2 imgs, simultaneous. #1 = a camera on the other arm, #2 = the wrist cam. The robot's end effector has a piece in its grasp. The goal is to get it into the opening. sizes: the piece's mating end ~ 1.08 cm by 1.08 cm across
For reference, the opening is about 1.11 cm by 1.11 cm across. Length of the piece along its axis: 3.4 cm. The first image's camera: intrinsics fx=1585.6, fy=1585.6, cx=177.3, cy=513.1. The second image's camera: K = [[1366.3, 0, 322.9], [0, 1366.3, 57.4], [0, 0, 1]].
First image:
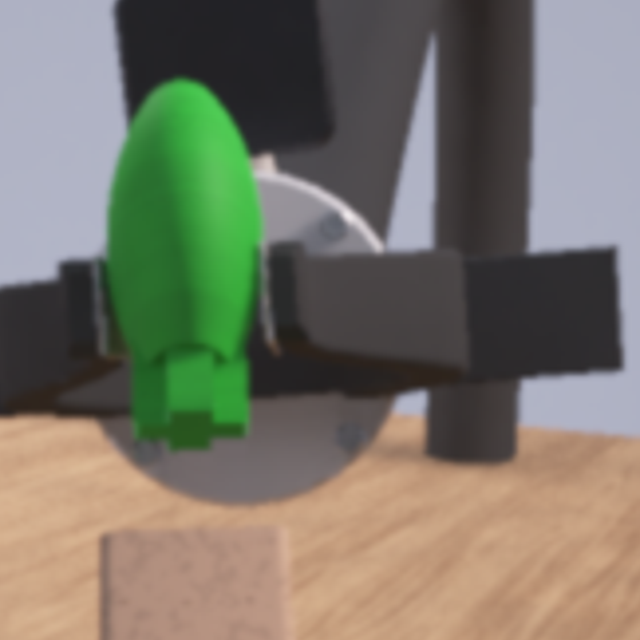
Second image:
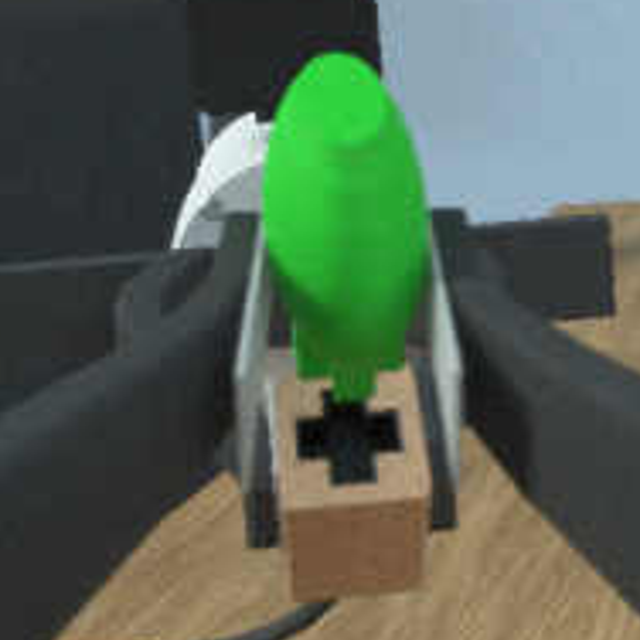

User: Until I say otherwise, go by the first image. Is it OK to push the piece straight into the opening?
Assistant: No. Tilt the piece's rear end 11° further from the camera, pivoting on its leading end. Then guide it straight in.
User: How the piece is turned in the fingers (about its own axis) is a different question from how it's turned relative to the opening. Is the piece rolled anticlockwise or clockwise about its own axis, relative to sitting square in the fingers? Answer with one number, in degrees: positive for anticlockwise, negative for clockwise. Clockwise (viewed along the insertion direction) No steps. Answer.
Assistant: 7
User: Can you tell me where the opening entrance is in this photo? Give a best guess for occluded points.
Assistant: (195, 571)
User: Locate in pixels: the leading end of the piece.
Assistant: (190, 431)
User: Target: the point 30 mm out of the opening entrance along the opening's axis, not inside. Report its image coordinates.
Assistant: (186, 304)
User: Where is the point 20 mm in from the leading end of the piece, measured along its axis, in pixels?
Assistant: (184, 243)
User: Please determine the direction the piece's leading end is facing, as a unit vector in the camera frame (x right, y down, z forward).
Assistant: [0.03, 0.95, -0.32]
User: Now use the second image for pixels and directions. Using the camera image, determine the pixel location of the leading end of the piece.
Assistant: (348, 361)
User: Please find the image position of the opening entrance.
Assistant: (349, 434)
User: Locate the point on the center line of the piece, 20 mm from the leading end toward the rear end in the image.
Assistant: (344, 215)
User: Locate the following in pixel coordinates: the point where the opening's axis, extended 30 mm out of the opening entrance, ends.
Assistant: (348, 276)
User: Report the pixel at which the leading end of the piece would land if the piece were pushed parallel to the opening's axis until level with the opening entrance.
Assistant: (349, 433)
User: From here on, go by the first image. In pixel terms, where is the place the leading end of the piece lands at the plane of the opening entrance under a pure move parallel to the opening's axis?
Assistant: (195, 571)
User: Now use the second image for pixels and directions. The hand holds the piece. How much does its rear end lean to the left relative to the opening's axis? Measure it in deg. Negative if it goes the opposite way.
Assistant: 1
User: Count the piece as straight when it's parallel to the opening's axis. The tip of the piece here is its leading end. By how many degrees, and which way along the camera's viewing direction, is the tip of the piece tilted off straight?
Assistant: 11° toward the camera
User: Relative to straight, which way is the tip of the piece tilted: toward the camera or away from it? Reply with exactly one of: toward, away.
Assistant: toward
